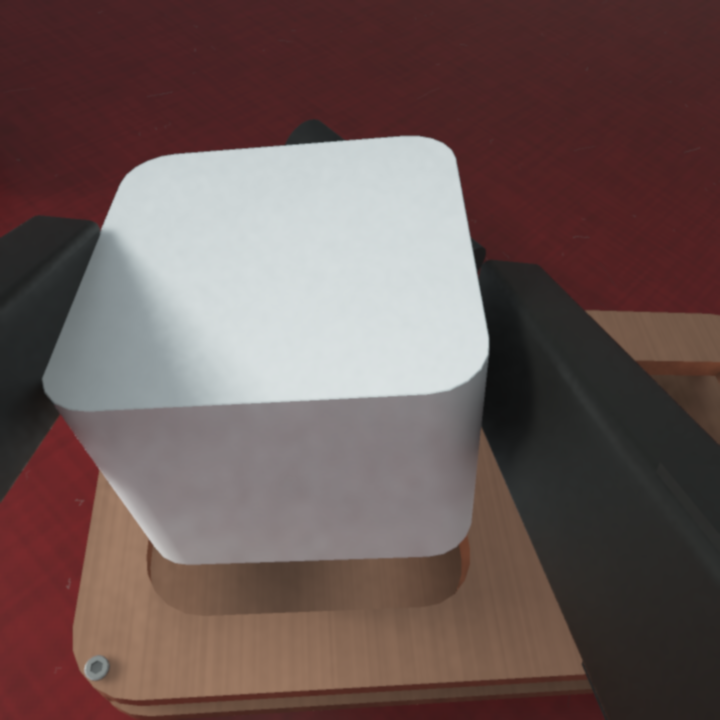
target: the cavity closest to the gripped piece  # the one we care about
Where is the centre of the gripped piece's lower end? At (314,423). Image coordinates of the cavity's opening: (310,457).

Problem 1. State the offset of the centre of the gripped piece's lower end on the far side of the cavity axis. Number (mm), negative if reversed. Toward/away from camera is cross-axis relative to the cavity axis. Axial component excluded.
-0.3
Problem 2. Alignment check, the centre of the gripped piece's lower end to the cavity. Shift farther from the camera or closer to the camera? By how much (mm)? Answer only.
Farther, 0.3 mm
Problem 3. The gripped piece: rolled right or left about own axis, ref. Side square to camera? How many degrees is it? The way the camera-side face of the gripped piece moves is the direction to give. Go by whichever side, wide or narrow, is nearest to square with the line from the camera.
Left, 13°
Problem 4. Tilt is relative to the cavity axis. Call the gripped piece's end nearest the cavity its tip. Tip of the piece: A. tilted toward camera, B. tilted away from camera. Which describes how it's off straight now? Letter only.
A
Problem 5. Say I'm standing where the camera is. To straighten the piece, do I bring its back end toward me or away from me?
Toward
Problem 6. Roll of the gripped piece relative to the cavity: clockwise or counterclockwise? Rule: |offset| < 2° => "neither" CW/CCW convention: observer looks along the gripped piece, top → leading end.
Clockwise
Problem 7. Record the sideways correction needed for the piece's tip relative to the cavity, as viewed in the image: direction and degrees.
Left, 13°
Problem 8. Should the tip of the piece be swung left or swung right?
It should be swung left.
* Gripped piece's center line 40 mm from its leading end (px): (281,278)
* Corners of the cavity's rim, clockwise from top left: (171,337), (432,342), (480,604), (139,618)
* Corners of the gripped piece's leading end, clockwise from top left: (197,328), (446,313), (477,555), (143,566)
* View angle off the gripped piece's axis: 37°
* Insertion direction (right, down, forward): [-0.13, 0.59, 0.80]
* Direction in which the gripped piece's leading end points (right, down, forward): [0.09, 0.66, 0.75]
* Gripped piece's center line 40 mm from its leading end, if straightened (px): (335,294)
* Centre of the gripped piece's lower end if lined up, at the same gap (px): (316,422)
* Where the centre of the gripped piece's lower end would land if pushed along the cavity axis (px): (308,458)
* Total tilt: 13°
